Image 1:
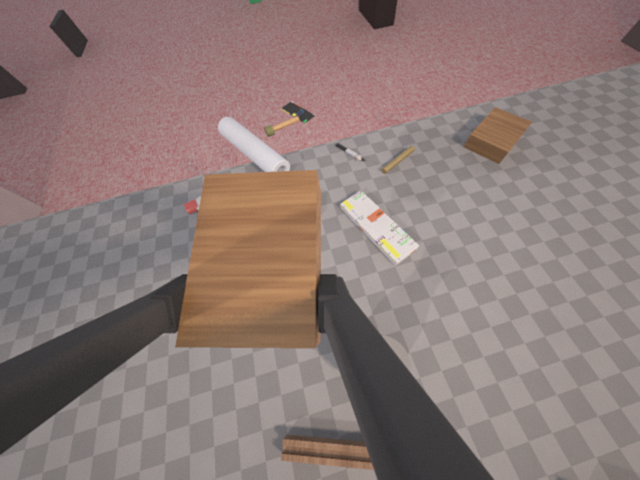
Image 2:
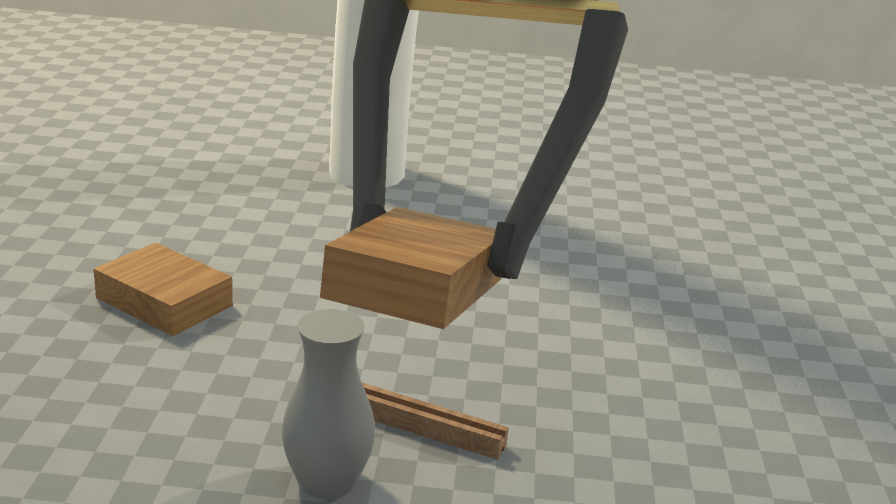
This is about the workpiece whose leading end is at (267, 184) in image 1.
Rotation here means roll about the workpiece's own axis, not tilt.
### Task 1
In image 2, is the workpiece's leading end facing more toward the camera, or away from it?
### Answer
toward

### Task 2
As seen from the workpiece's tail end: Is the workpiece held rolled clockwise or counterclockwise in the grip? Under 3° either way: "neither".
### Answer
counterclockwise
